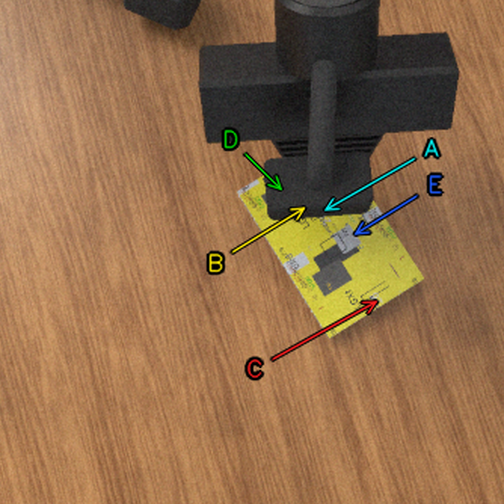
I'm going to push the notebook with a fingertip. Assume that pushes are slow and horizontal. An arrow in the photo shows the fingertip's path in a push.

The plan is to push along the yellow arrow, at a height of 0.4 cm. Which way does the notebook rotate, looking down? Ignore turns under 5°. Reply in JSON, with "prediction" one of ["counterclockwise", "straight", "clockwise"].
{"prediction": "clockwise"}
